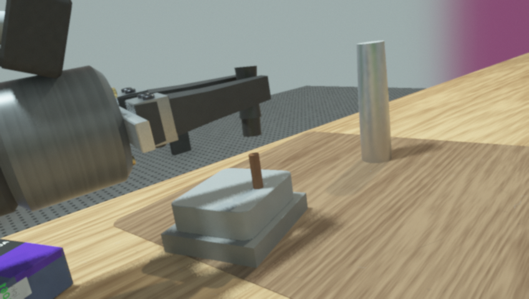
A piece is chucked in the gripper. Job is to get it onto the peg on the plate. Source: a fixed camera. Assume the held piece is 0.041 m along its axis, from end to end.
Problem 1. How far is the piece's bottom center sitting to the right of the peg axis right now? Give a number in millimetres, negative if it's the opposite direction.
0.8
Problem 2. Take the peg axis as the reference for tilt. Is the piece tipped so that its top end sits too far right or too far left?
right
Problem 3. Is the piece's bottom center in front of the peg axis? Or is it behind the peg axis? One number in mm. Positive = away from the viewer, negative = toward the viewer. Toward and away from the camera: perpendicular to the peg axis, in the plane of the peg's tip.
1.0
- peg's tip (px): (253, 154)
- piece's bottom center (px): (252, 135)
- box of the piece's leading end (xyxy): [242, 133, 261, 137]
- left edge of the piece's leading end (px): (242, 136)
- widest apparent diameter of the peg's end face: 11 px
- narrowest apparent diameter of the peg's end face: 3 px
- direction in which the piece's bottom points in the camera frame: [0.09, 0.98, 0.19]
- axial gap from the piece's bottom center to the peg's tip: 11.6 mm
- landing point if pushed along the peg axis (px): (254, 153)
